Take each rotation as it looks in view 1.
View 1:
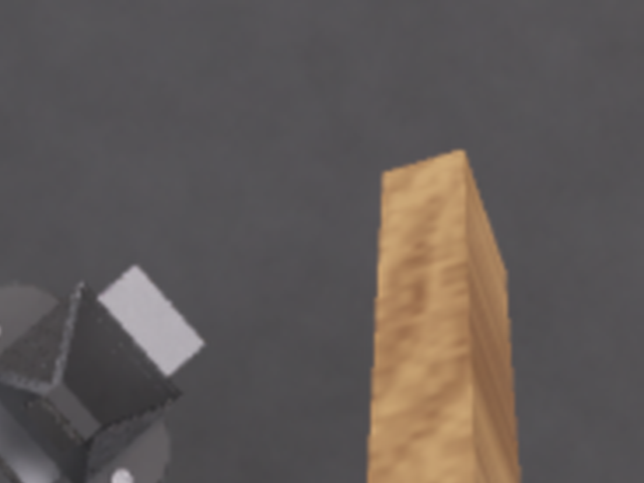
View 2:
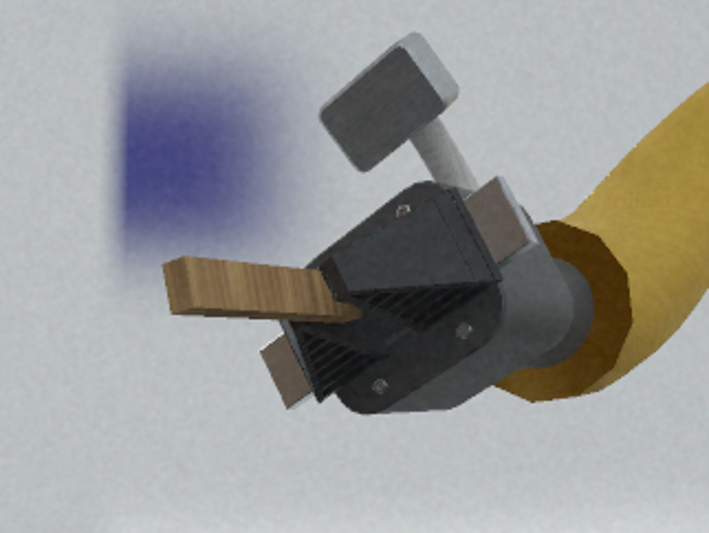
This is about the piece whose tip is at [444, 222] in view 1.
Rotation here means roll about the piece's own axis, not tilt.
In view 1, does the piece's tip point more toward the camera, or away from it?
Away
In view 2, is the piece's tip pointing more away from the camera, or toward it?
Toward
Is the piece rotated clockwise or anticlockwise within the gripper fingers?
Anticlockwise
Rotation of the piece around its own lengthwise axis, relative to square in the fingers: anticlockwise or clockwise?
Anticlockwise
